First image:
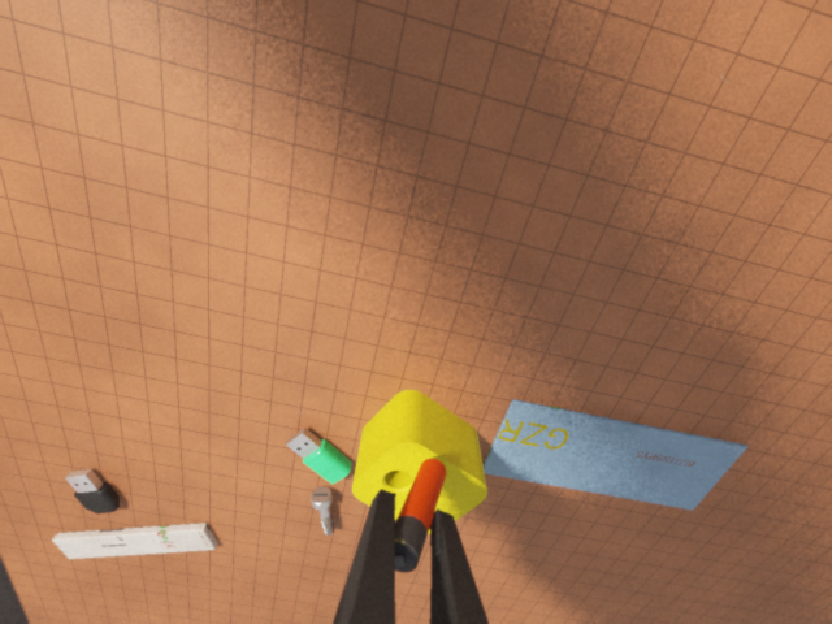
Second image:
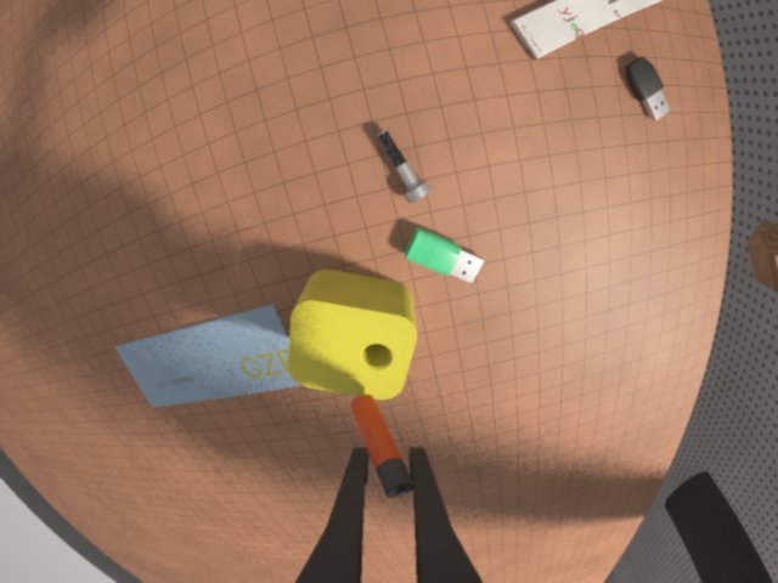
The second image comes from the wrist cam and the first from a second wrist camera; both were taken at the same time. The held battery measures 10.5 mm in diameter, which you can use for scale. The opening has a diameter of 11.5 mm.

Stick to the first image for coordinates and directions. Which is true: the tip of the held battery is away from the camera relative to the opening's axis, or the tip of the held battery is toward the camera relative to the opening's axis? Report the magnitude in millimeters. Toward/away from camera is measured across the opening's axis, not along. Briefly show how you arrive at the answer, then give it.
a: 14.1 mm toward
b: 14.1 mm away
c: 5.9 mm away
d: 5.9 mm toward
The first image: tip at [433, 470], opening at [398, 481]
The second image: tip at [362, 402], opening at [376, 356]
Let g be the gap along the axis, d the offset away from the first image's camera, and s the offset to the right in the first image
s ≈ 14.2 mm
In the first image it looks -4.7 mm out along the axis: 0.77 g + 0.64 d - 0.03 s = -4.7
In the second image it looks 19.5 mm out along the axis: 0.57 g - 0.71 d + 0.42 s = 19.5
Solving: g = 6.2 mm, d = -14.1 mm
So: a
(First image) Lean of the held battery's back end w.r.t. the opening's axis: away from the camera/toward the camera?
toward
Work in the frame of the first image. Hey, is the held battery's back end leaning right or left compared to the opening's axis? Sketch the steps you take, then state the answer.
Tip at [433, 470]
30 mm back along its center line: [413, 523]
If it were straight, that would be at [436, 546]
The difference has a component of 23.5 px left
At about 3.16 px/mm, that's 23.5 / 3.16 = 7.4 mm
Its back end leans asin(7.4 / 30) = 14° that way, so its tip points right
So: left
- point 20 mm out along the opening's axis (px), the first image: [395, 526]
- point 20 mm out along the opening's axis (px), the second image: [374, 388]
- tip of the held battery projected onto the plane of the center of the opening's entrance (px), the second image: [363, 392]
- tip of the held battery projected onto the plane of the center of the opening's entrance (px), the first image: [433, 457]
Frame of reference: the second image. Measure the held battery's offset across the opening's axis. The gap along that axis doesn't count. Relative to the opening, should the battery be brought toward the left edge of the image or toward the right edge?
It should be brought toward the right edge.
